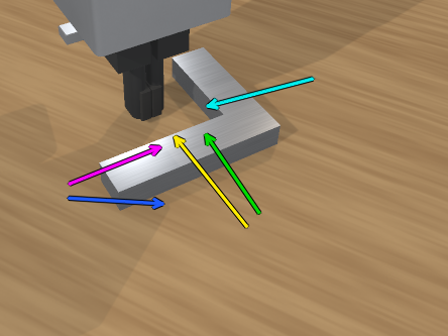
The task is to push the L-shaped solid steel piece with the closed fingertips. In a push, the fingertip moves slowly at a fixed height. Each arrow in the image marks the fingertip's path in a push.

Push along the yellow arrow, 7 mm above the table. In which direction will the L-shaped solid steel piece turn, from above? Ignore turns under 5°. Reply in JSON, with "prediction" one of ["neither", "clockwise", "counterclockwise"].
{"prediction": "clockwise"}
